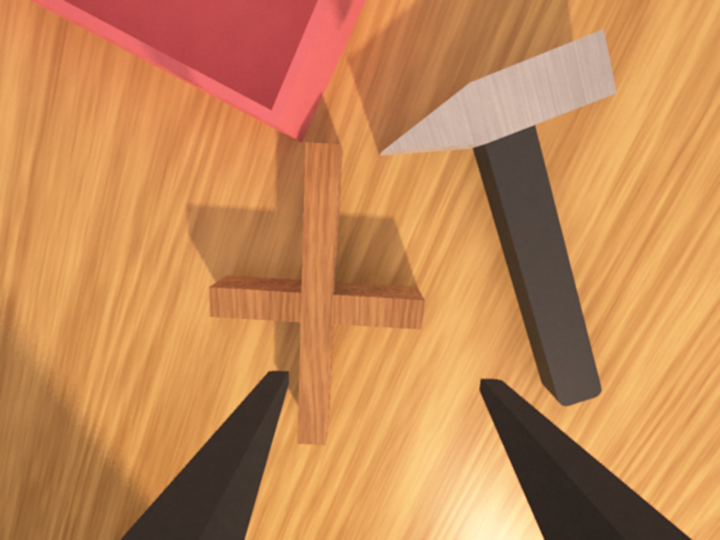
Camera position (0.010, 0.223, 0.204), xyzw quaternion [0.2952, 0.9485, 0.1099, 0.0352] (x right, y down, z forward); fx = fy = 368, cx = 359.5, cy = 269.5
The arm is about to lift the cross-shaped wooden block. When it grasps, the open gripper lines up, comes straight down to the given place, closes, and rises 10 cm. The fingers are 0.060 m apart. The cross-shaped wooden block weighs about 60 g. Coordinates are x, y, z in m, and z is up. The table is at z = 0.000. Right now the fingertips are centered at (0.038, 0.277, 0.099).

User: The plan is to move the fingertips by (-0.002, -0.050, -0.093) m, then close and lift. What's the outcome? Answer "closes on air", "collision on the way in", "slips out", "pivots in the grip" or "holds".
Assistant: holds

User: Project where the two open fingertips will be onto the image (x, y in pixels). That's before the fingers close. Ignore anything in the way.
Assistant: (268, 214) and (381, 219)

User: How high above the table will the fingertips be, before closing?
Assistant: 0.006 m

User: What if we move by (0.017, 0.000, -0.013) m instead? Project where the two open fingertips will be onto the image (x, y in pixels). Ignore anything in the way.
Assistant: (258, 381) and (427, 387)

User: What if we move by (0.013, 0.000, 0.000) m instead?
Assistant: (256, 397) and (444, 404)

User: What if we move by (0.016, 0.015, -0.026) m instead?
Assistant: (292, 393) and (443, 398)

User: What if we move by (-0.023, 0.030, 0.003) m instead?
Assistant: (403, 415) and (594, 422)

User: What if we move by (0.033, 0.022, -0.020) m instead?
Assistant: (265, 437) and (419, 443)

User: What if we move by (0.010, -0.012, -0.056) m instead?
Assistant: (279, 305) and (410, 310)

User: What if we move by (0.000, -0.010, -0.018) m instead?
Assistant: (283, 329) and (450, 336)
